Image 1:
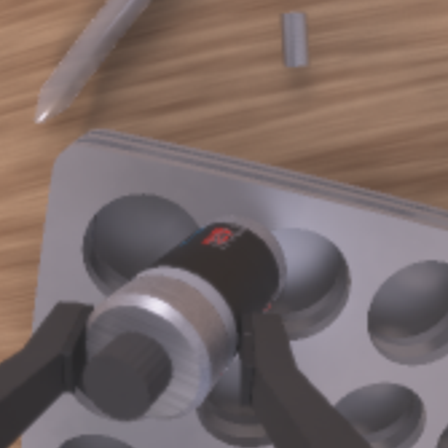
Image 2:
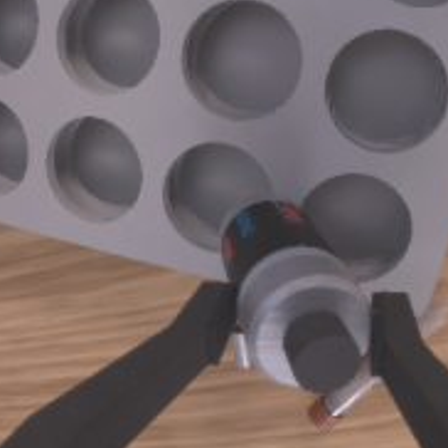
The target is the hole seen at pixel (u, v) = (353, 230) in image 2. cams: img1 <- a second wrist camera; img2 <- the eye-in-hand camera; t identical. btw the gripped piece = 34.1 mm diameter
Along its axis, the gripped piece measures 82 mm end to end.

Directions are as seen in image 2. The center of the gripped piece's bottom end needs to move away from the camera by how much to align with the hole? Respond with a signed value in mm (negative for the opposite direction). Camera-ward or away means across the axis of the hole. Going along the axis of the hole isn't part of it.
-8

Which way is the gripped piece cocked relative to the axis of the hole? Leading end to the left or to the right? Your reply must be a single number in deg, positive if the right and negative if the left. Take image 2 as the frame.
-19

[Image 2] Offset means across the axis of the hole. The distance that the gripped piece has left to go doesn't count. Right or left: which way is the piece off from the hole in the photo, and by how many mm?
Left, 32 mm
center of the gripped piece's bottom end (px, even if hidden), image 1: [238, 262]
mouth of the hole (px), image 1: [143, 254]
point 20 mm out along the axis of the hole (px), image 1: [135, 277]
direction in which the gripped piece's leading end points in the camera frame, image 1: [0.41, -0.29, 0.86]
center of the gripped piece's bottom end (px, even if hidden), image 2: [264, 235]
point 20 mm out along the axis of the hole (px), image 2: [353, 251]
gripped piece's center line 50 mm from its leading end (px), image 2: [295, 300]
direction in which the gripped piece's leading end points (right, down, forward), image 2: [-0.26, -0.34, 0.90]
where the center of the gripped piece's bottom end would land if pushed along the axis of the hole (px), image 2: [266, 229]
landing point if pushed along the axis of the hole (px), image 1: [238, 255]
